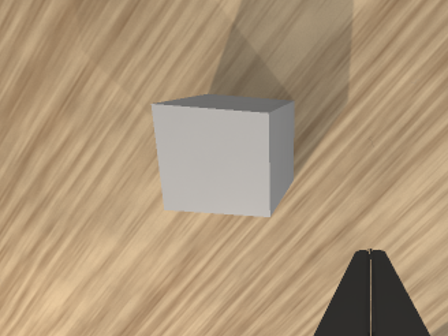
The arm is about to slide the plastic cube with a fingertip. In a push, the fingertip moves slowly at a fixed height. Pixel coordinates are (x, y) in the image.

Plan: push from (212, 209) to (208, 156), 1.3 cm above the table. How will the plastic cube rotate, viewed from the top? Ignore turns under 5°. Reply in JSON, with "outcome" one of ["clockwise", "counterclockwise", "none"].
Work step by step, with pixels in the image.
In the image, it goes mostly up.
The center of mass is at (236, 149). Projected to the push's height, it's at (244, 144).
The push's line passes left of the center of mass.
Pushing up, left of the center of mass, turns it clockwise.
Answer: {"outcome": "clockwise"}
